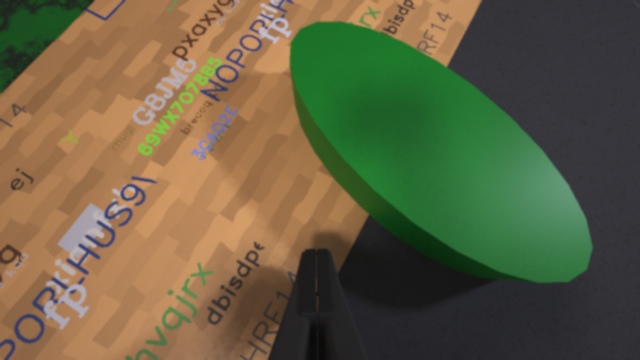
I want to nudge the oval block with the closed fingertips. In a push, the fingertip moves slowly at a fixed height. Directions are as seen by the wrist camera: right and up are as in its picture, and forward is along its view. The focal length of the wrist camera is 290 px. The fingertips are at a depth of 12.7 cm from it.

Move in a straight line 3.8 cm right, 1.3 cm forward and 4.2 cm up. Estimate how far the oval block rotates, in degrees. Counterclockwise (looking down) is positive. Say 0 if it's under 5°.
0

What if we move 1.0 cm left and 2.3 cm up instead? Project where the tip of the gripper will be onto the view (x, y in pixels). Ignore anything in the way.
(294, 218)

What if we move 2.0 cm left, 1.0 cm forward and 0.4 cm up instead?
(274, 256)

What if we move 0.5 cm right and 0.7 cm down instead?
(327, 289)

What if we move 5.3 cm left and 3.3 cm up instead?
(194, 197)

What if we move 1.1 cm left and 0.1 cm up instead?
(291, 270)

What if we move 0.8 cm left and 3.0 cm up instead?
(297, 204)
